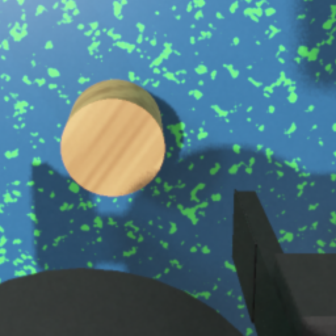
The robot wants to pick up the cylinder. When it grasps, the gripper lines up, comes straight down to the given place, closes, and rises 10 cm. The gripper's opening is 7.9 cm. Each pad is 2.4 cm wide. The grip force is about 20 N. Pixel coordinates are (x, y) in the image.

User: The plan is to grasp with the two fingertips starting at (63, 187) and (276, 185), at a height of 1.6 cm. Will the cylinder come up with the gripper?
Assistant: No
